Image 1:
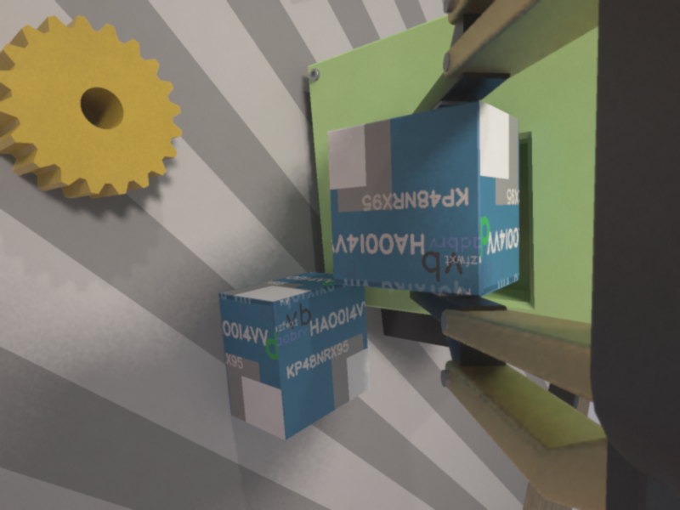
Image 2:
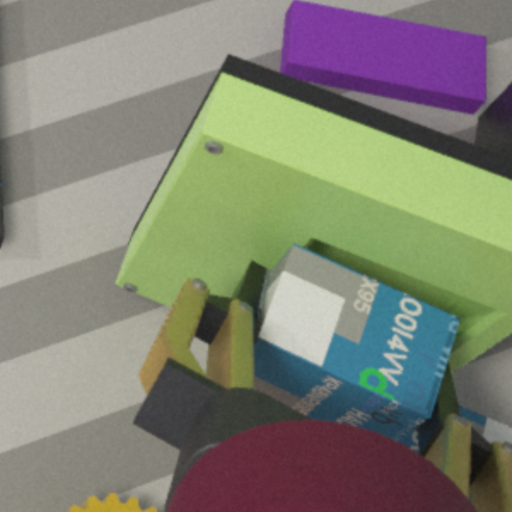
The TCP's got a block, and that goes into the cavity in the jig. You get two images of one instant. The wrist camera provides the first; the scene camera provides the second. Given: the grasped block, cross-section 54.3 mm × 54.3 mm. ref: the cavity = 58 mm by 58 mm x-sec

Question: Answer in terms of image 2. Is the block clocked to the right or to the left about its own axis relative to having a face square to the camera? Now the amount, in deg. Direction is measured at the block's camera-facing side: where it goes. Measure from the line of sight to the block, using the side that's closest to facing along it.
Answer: 11° right
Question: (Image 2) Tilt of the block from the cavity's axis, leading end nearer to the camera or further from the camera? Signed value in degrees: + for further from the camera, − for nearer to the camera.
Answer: +3
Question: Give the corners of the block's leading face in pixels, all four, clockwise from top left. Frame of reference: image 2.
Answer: (293, 242), (460, 317), (395, 370), (246, 300)
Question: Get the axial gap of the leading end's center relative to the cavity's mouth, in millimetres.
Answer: 4.8
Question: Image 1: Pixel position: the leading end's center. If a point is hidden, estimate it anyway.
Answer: (444, 204)
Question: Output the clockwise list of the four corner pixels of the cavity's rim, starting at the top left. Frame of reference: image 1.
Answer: (384, 158), (525, 138), (528, 303), (392, 290)
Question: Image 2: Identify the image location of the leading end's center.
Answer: (346, 308)
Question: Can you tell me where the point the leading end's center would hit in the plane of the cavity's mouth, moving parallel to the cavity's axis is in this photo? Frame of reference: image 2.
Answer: (350, 296)
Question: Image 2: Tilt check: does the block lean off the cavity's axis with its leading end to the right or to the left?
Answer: Right
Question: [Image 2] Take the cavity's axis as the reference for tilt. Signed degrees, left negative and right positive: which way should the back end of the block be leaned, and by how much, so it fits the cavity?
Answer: +3°
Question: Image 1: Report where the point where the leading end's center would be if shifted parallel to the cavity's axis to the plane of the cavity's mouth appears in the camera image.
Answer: (450, 204)
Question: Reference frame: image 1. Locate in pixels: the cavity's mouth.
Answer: (450, 224)
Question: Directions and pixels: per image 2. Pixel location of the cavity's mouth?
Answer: (373, 306)
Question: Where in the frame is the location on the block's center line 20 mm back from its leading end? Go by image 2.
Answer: (328, 360)
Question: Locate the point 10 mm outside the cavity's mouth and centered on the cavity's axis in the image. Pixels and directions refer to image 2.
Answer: (366, 332)
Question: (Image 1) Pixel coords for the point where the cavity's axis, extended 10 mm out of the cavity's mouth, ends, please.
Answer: (437, 227)
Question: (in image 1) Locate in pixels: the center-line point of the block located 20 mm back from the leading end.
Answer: (419, 205)
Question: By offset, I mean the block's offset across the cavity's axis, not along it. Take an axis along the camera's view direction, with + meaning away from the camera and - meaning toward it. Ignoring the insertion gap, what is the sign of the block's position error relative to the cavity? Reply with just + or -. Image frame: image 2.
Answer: -
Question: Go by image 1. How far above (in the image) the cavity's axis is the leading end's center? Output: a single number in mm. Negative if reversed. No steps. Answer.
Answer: +7.9
